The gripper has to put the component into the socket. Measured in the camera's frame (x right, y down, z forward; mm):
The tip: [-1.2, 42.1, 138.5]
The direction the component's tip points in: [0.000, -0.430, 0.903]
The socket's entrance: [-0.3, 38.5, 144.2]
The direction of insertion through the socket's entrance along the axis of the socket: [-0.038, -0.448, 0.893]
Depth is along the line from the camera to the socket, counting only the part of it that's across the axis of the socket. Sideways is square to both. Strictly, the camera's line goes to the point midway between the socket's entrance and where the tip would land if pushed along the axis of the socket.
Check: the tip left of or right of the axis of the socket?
Left
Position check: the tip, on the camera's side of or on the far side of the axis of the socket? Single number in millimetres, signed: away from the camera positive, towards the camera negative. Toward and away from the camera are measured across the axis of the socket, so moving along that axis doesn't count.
+1
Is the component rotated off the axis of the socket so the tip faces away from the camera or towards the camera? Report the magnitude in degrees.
Away, 1°
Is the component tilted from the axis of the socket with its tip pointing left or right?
Right
